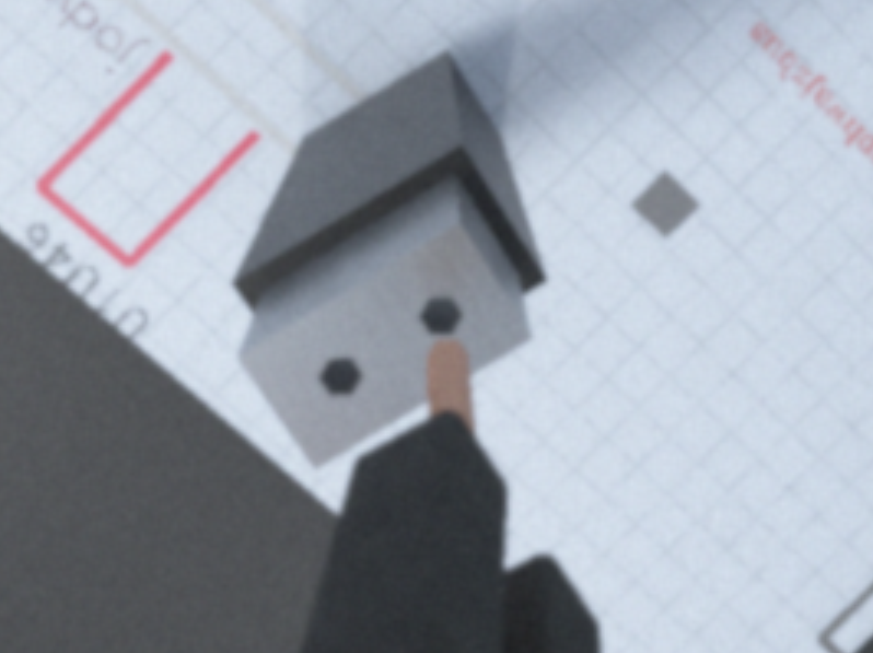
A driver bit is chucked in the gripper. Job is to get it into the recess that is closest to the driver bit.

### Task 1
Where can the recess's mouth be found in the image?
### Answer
(441, 316)
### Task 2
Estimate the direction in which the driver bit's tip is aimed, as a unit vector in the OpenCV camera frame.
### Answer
[-0.10, -0.22, 0.97]
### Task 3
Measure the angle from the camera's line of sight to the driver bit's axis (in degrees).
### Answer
26 deg
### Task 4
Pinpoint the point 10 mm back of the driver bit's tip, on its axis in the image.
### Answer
(450, 395)
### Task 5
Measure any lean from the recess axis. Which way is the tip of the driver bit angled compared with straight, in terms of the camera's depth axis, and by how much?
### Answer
Toward the camera, 4°
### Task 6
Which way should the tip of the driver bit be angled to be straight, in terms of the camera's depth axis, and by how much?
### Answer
Away from the camera, 4°
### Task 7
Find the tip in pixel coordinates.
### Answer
(447, 355)
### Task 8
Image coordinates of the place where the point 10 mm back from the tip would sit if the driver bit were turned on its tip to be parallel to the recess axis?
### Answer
(449, 389)
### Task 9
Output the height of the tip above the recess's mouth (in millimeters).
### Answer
13.9 mm
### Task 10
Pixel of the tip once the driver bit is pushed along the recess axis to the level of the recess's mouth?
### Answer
(445, 314)
